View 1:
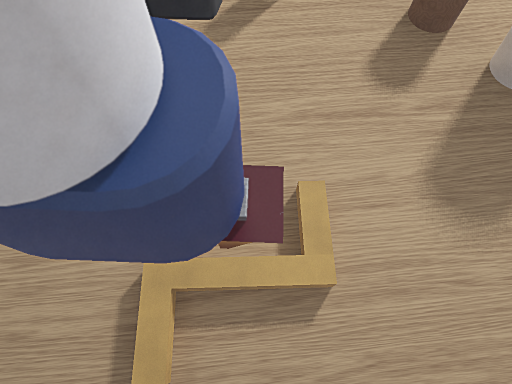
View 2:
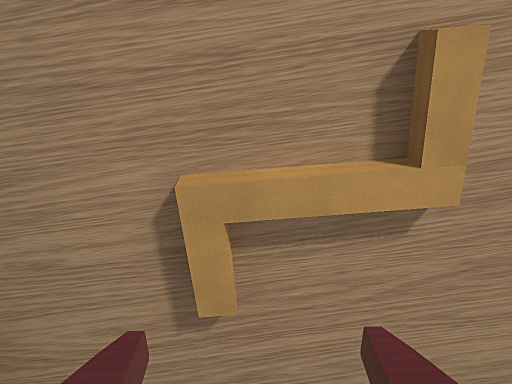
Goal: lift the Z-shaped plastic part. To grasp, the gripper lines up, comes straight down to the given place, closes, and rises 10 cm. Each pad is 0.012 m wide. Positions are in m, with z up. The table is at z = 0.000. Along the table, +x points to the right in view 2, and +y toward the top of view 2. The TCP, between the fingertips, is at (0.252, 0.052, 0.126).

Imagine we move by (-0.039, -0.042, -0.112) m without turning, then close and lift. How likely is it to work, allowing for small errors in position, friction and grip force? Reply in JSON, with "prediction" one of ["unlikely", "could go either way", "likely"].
{"prediction": "likely"}

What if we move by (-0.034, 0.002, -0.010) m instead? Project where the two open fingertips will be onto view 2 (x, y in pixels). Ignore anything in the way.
(50, 317) and (251, 313)

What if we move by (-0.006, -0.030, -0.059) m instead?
(176, 292) and (308, 289)

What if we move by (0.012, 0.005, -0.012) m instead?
(190, 303) and (388, 299)
